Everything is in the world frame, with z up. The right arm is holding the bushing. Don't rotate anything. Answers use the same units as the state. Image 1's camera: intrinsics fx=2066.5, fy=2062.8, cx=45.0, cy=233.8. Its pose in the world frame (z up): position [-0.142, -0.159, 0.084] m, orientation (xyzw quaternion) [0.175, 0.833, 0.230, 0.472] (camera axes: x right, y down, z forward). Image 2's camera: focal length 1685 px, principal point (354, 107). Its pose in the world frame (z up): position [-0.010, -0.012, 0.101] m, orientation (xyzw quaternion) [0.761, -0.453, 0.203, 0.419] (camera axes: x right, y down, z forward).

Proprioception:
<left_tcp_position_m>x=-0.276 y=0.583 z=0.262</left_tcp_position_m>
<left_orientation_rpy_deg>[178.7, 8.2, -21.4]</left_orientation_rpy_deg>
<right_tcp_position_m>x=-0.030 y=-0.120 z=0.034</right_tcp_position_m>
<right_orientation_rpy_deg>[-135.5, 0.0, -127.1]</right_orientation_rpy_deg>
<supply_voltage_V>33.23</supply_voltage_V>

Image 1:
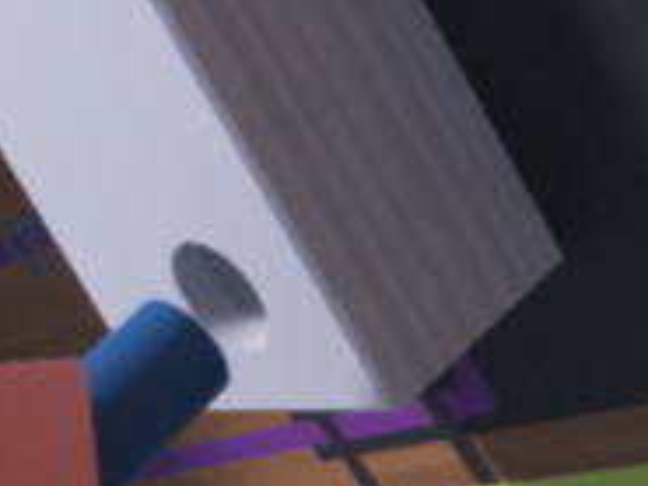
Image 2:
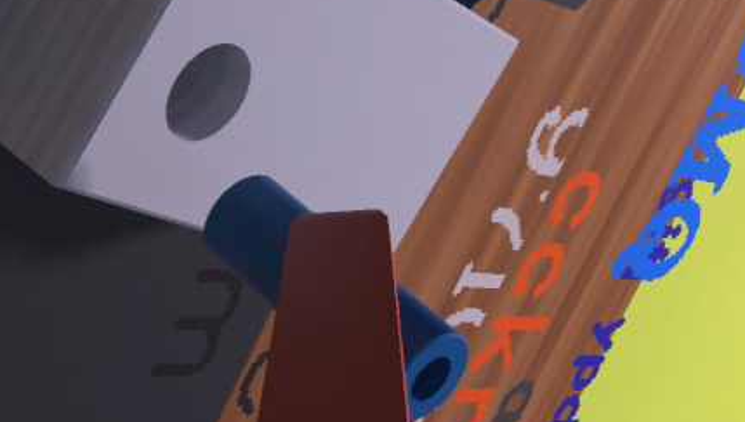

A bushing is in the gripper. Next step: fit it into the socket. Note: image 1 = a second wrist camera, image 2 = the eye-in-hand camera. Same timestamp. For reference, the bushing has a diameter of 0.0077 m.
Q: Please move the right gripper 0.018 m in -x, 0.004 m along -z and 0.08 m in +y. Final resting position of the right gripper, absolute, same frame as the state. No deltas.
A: x=-0.048 y=-0.040 z=0.030

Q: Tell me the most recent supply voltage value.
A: 33.23 V
